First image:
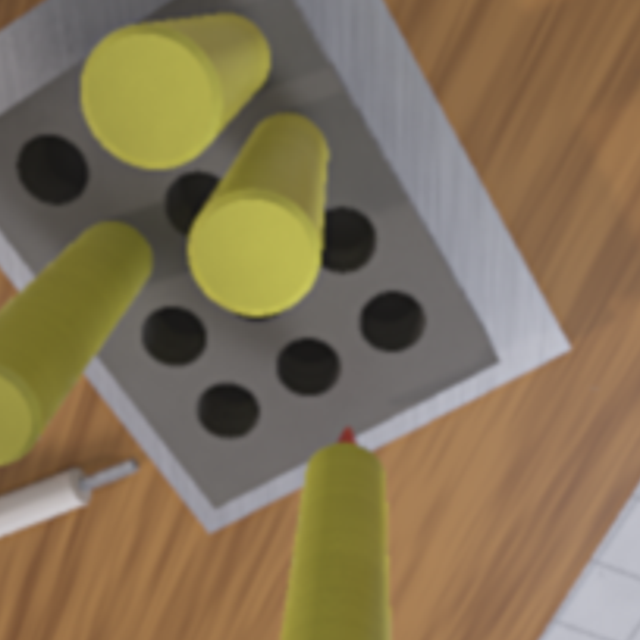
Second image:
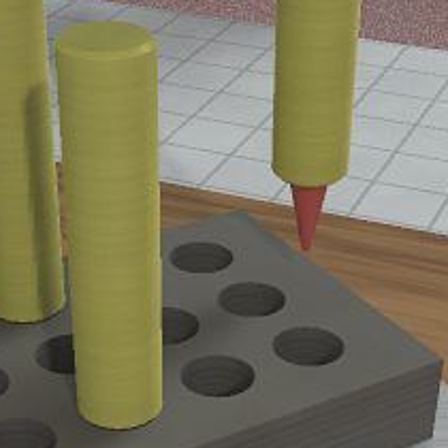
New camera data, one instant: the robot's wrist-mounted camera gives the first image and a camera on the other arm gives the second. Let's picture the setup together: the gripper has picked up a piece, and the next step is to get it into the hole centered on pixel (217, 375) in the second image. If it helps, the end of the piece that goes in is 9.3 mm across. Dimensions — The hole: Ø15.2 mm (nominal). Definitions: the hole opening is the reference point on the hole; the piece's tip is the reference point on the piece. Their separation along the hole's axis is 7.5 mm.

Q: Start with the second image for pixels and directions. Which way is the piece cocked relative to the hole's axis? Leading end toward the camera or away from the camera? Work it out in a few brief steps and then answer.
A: If it were straight, the piece would be seen about 62° from end-on
It's seen about 60° from end-on
Its back end leans 62 - 60 = 2° toward the camera, so its leading end points away from the camera
Answer: Away
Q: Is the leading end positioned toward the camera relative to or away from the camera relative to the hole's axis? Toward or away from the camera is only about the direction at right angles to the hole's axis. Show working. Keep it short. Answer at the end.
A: The second image: leading end at (305, 249), hole at (217, 375)
The first image: leading end at (347, 430), hole at (174, 336)
Let g be the gap along the axis, d the offset away from the second image's camera, and s the offset to the right in the second image
s ≈ 17.5 mm
In the second image it looks 28.5 mm out along the axis: 0.83 g + 0.56 d - 0.02 s = 28.5
In the first image it looks 44.0 mm across the axis (right is positive): 0.91 d + 0.41 s = 44.0
Solving: g = 7.5 mm, d = 40.5 mm
Answer: Away
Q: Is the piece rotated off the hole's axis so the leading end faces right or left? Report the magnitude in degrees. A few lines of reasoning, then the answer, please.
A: Leading end at (305, 249)
50 mm back along its center line: (317, 30)
If it were straight, that would be at (319, 27)
The difference has a component of 3.0 px left
At about 5.05 px/mm, that's 3.0 / 5.05 = 0.6 mm
Its back end leans asin(0.6 / 50) = 1° that way, so its leading end points right
Answer: Right, 1°
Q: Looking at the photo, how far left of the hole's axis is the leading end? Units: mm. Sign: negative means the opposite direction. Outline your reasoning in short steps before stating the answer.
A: Leading end at (305, 249), hole at (217, 375)
Gap along the axis ≈ 7.5 mm
Pushed straight in, it lands at (303, 279)
Its miss has a component of 81.9 px right
Scale that way ≈ 4.67 px/mm
Offset = 81.9 / 4.67 = 17.5 mm
Answer: -17.5
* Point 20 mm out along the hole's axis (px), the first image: (155, 374)
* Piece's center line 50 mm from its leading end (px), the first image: (339, 572)
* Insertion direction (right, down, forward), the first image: [0.00, -0.36, 0.93]
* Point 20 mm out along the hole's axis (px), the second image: (219, 289)
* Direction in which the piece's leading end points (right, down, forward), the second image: [0.01, 0.78, 0.62]
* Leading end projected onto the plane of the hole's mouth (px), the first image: (347, 414)
